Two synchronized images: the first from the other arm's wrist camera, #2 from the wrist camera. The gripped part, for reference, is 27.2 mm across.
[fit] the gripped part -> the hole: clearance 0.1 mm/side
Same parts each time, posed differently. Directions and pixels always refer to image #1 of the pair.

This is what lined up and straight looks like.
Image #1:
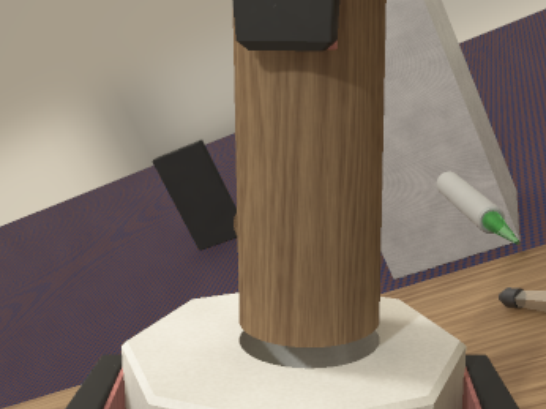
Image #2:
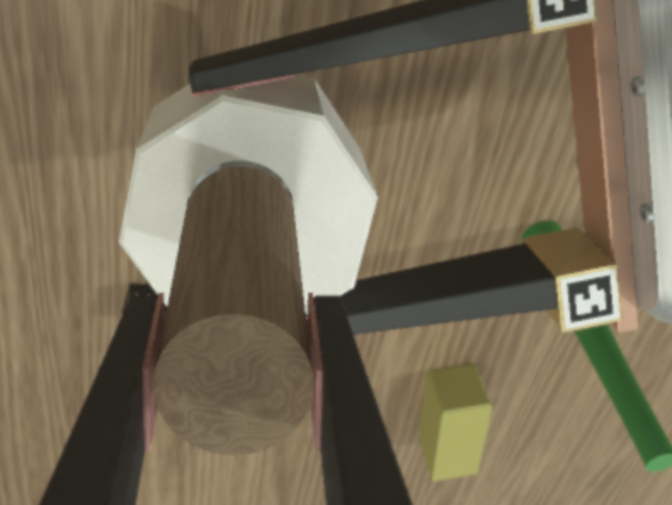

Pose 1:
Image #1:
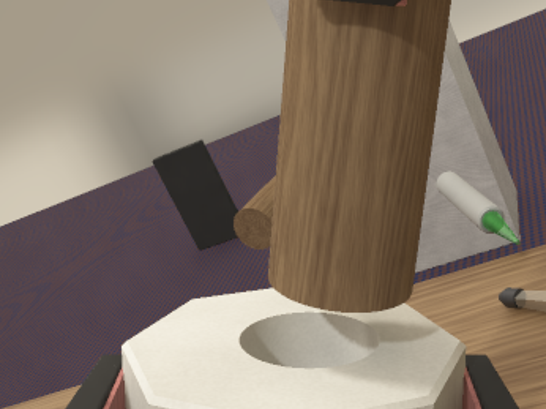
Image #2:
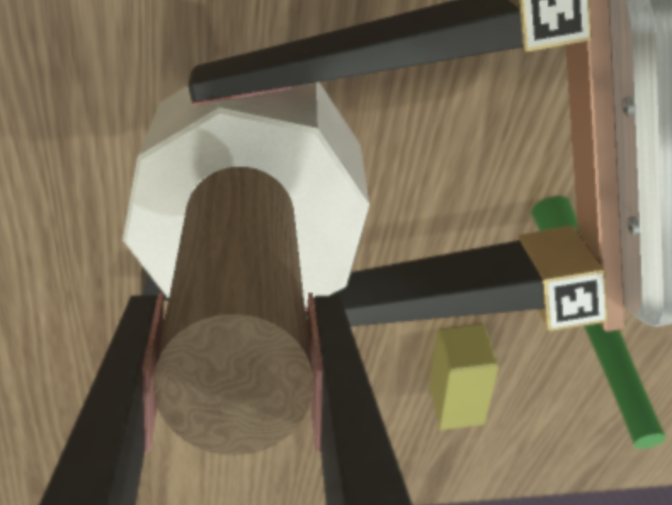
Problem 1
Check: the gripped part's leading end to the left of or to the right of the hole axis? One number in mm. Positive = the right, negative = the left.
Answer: +5.9
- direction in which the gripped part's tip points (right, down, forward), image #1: [-0.09, 0.95, 0.30]

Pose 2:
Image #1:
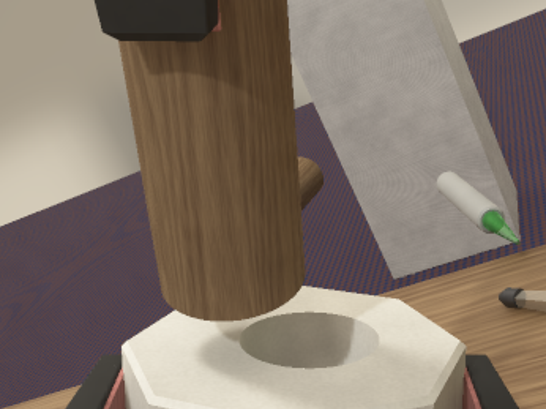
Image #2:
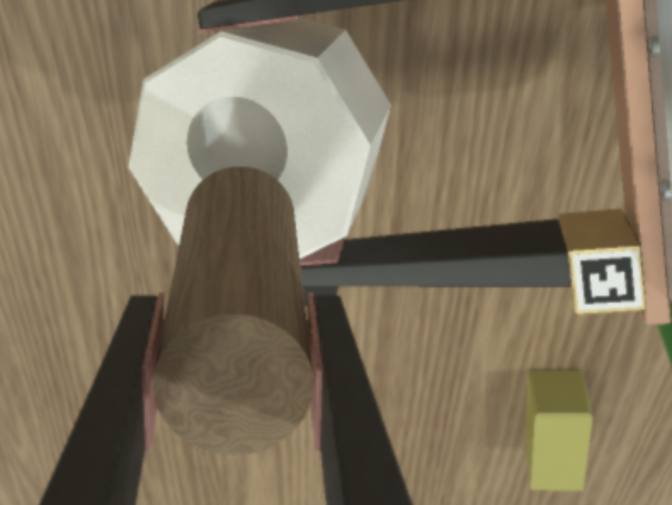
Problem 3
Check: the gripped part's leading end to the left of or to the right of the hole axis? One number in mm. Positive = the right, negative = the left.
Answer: -14.4
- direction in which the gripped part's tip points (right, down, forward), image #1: [0.05, 0.87, 0.49]

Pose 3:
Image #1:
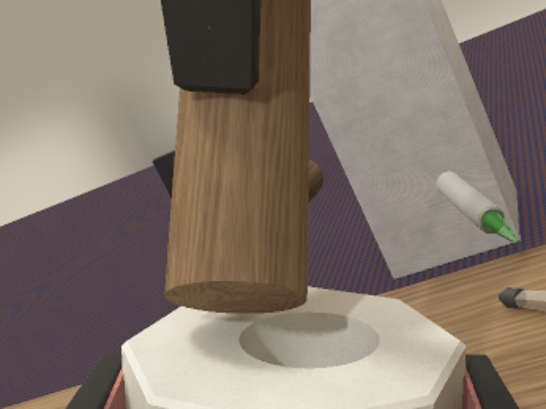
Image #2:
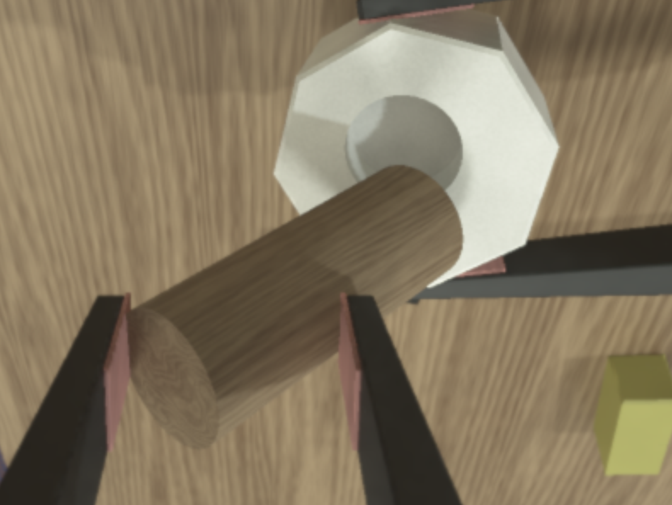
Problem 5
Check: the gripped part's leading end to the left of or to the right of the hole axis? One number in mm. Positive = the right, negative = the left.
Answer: -14.0
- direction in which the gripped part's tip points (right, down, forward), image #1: [-0.01, 0.94, -0.35]

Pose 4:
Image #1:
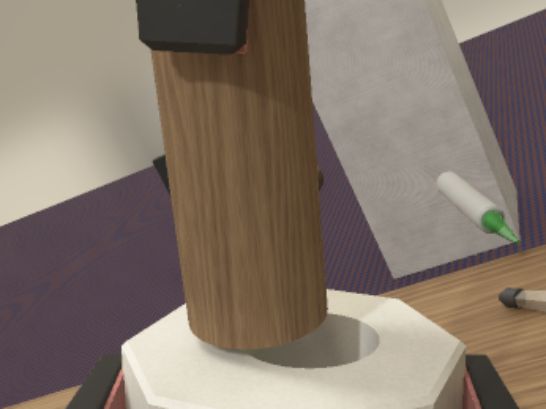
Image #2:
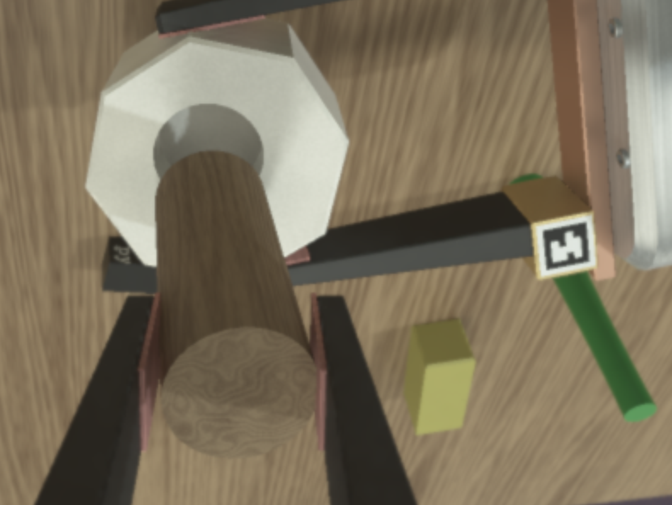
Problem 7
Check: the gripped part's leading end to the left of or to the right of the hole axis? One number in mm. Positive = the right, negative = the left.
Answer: -9.9
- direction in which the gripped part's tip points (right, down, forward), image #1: [0.07, 0.94, 0.33]
